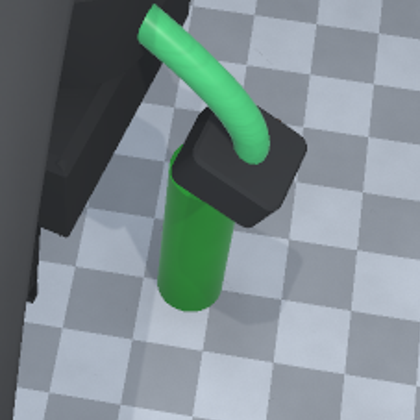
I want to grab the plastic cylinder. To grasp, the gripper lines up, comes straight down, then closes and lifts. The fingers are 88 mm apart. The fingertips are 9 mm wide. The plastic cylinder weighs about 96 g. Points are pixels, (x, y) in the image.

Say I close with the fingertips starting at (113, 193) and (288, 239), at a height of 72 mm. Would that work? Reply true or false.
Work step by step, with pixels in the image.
Way in: clear.
The fingers overlap it by 42 mm from their tips.
Width at the pads: 34 mm
Once gripped, the pads press on it head-on.
Weight: about 96 g
Center of mass: (197, 230), 0 mm horizontally from the middle of where it's gripped
The pads can hold that.
Answer: true
